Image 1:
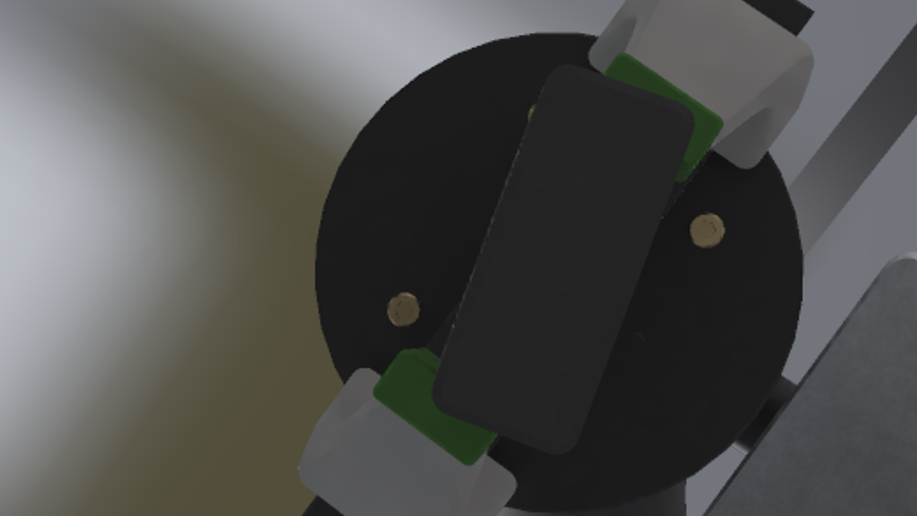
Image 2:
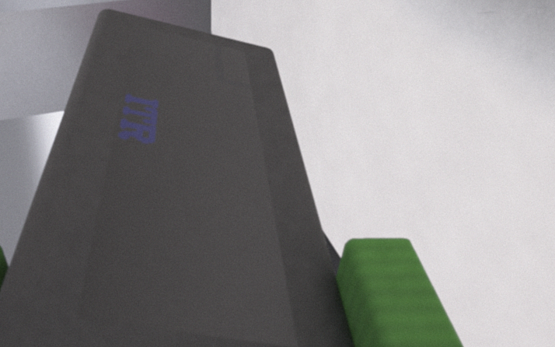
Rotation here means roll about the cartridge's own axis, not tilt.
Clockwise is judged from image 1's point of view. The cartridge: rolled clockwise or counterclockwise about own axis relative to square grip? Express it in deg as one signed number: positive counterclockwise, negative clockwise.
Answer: 16
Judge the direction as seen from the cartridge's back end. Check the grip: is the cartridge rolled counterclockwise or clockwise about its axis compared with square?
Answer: Clockwise
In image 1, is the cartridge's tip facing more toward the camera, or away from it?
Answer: Toward
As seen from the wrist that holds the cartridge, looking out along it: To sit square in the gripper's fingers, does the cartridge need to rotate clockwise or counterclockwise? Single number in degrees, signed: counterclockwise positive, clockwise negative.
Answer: 16
